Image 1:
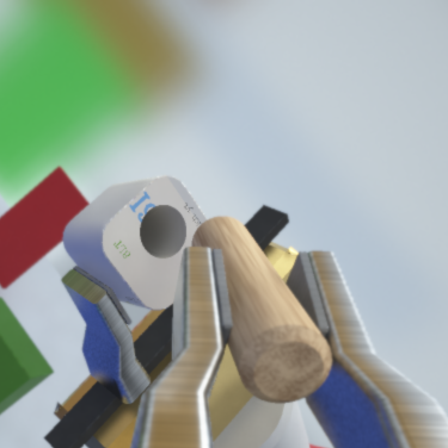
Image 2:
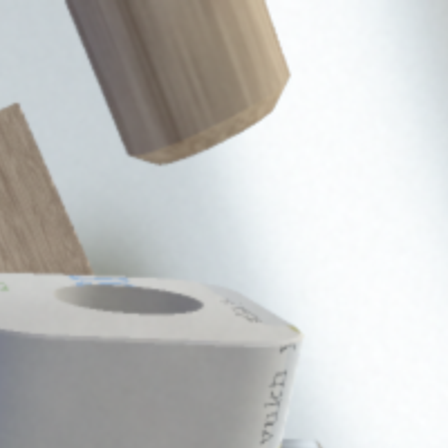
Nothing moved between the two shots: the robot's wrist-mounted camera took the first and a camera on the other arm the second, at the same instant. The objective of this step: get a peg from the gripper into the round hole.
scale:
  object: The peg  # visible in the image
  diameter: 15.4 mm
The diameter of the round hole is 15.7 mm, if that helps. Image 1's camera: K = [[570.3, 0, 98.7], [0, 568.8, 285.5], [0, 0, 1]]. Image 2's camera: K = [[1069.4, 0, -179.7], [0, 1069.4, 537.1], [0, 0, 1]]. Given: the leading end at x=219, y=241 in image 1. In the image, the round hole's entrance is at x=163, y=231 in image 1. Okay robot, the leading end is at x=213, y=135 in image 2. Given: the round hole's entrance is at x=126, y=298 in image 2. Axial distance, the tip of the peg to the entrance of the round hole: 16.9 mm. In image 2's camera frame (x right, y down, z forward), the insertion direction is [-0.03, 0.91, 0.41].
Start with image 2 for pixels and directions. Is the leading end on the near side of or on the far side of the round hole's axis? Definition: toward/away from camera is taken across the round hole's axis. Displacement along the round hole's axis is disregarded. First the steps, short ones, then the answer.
Image 2: leading end at x=213, y=135, round hole at x=126, y=298
Image 1: leading end at x=219, y=241, round hole at x=163, y=231
Let g be the gap along the axis, d the offset away from image 2's camera, and s the offset to the right in image 2
s ≈ 5.9 mm
In image 2 it looks 15.6 mm out along the axis: 0.98 g + 0.18 d = 15.6
In image 1 it looks 2.4 mm across the axis (down is positive): -0.91 d - 0.42 s = 2.4
Solving: g = 16.9 mm, d = -5.4 mm
Final answer: near side
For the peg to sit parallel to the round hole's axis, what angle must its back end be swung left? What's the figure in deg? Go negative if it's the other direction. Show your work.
Leading end at x=213, y=135
10 mm back along its center line: x=175, y=32
If it were straight, that would be at x=233, y=17
The difference has a component of 56.1 px left
At about 11.51 px/mm, that's 56.1 / 11.51 = 4.9 mm
Its back end leans asin(4.9 / 10) = 29° that way, so its leading end points right
Final answer: -29
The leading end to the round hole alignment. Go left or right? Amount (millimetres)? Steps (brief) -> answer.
Leading end at x=213, y=135, round hole at x=126, y=298
Gap along the axis ≈ 16.9 mm
Pushed straight in, it lands at x=183, y=313
Its miss has a component of 58.8 px right
Scale that way ≈ 10.02 px/mm
Offset = 58.8 / 10.02 = 5.9 mm
Final answer: 5.9 mm left
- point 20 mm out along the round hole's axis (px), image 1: x=202, y=232
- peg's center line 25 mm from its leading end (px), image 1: x=237, y=276
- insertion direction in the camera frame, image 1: [-0.40, -0.09, 0.91]
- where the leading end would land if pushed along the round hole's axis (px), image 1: x=185, y=240
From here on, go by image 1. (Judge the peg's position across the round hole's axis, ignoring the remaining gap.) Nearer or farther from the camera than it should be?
farther
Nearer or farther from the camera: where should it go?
nearer
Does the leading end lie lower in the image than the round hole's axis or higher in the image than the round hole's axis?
lower
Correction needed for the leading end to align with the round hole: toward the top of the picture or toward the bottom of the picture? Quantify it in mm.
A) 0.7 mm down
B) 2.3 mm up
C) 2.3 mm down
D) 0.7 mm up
B
